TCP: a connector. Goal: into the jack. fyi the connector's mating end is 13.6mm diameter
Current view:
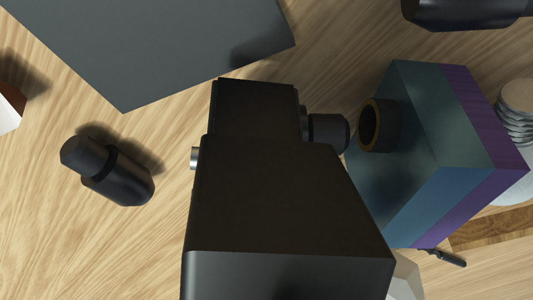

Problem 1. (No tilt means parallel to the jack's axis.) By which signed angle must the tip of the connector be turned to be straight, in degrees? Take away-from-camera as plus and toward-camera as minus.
+6°
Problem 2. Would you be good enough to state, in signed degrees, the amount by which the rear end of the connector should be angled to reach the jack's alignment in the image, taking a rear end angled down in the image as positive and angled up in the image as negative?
-3°
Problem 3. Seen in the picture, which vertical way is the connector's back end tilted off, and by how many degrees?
Down, 3°
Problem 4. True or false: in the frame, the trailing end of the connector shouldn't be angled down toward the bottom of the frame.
True
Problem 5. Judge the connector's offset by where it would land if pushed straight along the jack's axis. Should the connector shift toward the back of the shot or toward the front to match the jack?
Toward the back
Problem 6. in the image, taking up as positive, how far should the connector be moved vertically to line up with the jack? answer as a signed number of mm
+4 mm
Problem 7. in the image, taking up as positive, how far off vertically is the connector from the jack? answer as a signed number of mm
-4 mm
